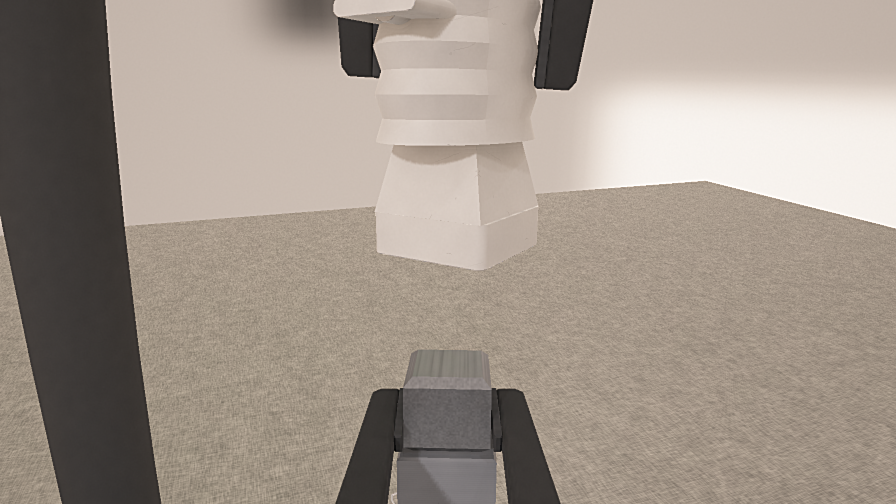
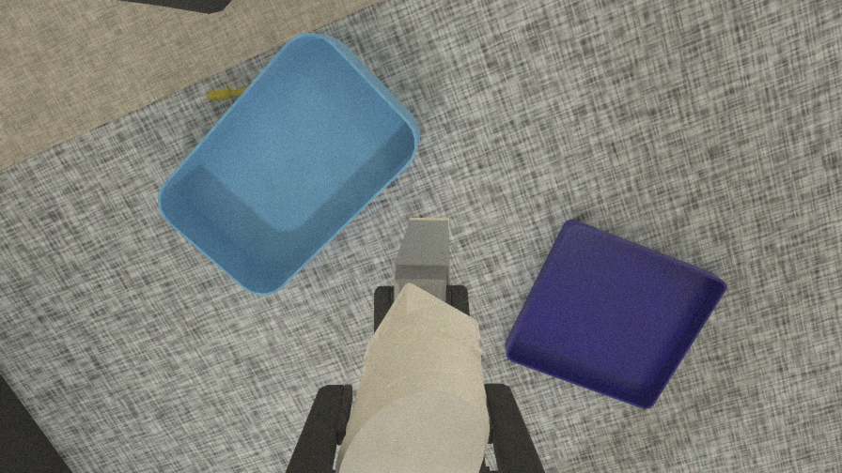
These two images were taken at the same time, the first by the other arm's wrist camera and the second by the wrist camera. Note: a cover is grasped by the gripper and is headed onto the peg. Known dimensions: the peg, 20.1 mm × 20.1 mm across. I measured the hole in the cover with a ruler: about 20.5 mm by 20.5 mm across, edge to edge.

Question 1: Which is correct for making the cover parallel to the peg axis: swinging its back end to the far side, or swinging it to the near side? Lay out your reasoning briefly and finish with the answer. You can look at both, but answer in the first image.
If it were straight, the cover would be seen about 78° from end-on
It's seen about 76° from end-on
Its back end leans 78 - 76 = 2° to the near side, so its leading end points to the far side
Final answer: Far side
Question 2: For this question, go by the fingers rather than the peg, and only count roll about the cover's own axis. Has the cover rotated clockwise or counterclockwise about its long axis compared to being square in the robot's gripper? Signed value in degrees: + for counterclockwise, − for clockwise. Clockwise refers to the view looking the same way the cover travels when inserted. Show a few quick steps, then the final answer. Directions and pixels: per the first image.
Across its leading end, its midline runs from (409, 240) to (513, 257)
Square in the fingers, that would run from (398, 247) to (519, 249)
So it's rolled about 31° clockwise
Final answer: -31
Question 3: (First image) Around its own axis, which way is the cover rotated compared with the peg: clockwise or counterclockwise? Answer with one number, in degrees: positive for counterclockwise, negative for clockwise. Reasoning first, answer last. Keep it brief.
Across its leading end, its midline runs from (409, 240) to (513, 257)
Matched to the peg, that would run from (398, 247) to (519, 249)
So it's rolled about 31° clockwise
Final answer: -31
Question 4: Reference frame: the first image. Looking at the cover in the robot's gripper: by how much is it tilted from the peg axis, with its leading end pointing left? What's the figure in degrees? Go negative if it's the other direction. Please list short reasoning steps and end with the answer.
Leading end at (458, 248)
50 mm back along its center line: (461, 17)
If it were straight, that would be at (461, 19)
The difference has a component of 0.1 px left
At about 4.73 px/mm, that's 0.1 / 4.73 = 0.0 mm
Its back end leans asin(0.0 / 50) = 0° that way
Final answer: 0
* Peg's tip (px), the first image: (448, 362)
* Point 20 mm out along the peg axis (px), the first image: (449, 283)
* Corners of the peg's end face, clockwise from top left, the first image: (418, 349), (480, 350), (482, 377), (412, 376)
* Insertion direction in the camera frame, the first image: [-0.01, 0.98, 0.22]
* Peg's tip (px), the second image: (419, 305)
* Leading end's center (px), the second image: (422, 334)
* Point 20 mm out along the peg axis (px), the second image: (417, 325)
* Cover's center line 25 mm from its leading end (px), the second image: (418, 372)
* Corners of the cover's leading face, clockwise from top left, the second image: (407, 280), (480, 322), (436, 386), (365, 347)
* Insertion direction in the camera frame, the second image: [0.05, -0.22, 0.97]
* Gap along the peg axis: 28.4 mm
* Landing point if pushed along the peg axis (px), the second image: (425, 305)
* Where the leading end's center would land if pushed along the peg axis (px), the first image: (457, 362)
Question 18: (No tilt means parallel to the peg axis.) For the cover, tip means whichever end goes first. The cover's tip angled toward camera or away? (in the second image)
toward
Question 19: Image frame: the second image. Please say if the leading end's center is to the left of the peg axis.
No
